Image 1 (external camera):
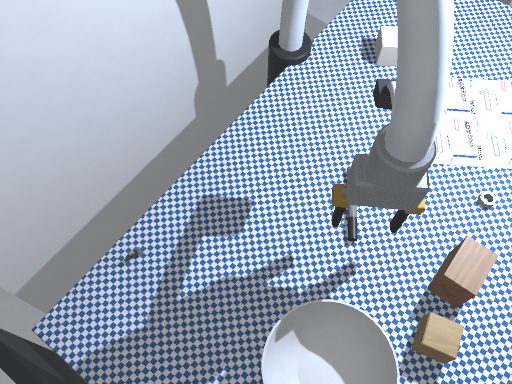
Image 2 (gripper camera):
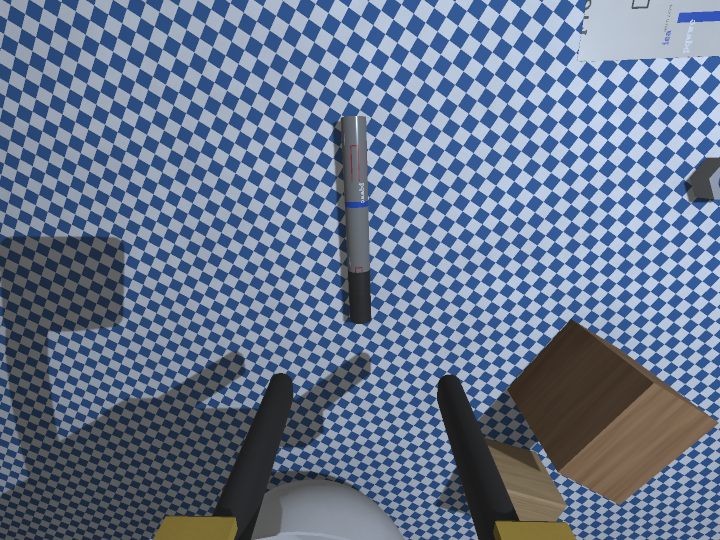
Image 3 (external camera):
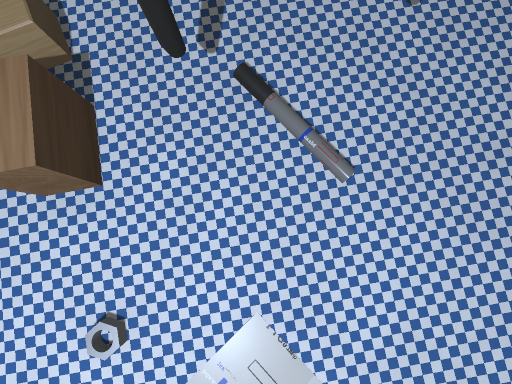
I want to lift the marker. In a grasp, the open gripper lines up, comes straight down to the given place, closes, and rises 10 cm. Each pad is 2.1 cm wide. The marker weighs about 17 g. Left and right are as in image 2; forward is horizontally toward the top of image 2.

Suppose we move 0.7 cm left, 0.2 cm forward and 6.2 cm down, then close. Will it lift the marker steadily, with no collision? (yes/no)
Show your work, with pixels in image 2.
Open fingertips: (301, 328) and (409, 329)
Their height above the table: 2.2 cm
Way in: clear.
Between the pads: nothing. They close 0.6 cm short of it.
Answer: no
